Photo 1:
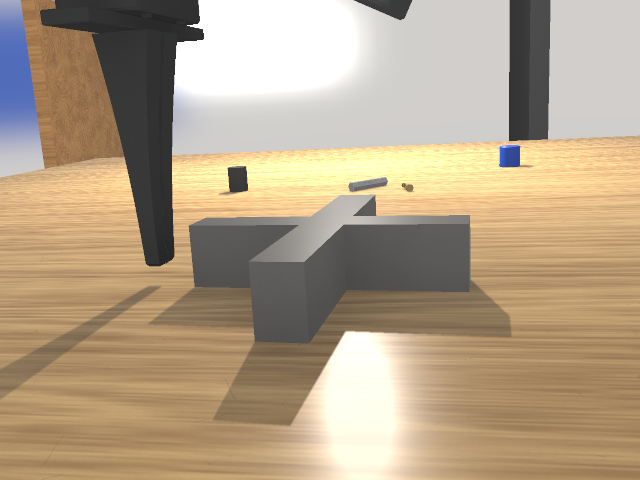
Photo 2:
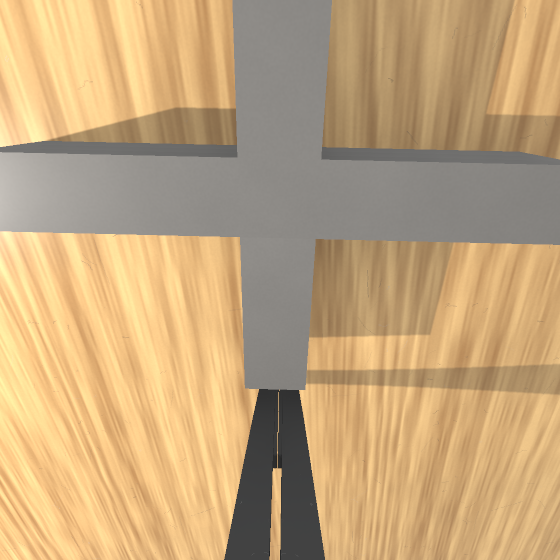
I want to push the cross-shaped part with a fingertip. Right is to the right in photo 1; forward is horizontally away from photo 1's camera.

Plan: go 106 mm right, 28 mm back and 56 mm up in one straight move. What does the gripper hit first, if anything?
The cross-shaped part
